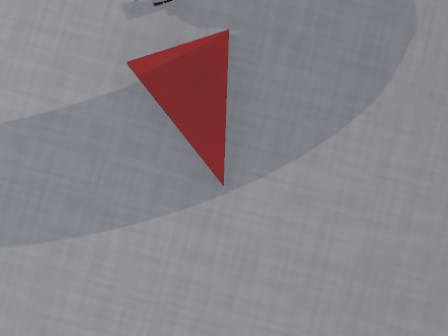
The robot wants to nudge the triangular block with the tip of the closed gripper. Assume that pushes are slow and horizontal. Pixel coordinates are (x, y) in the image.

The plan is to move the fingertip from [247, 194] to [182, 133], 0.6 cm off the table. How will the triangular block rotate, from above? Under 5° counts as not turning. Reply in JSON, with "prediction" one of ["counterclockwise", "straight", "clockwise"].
{"prediction": "clockwise"}
